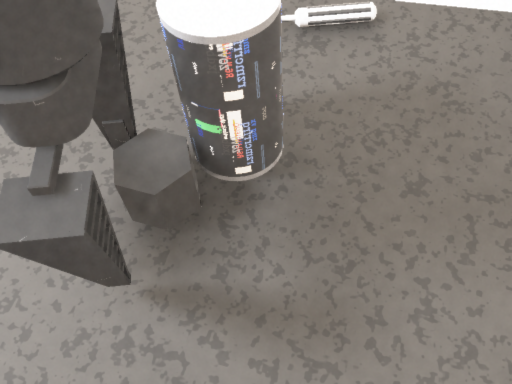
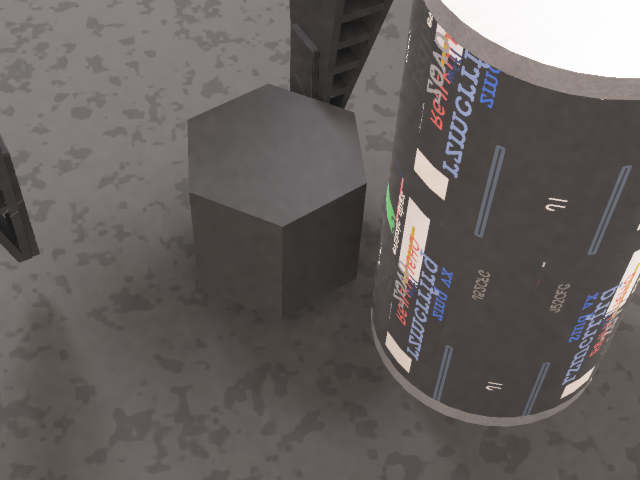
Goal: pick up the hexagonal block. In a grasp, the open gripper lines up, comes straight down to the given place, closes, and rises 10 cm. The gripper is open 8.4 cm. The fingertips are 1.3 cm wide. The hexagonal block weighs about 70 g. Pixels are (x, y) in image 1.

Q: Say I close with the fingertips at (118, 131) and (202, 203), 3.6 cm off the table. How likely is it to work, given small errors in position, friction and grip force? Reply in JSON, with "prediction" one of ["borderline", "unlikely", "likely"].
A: {"prediction": "likely"}
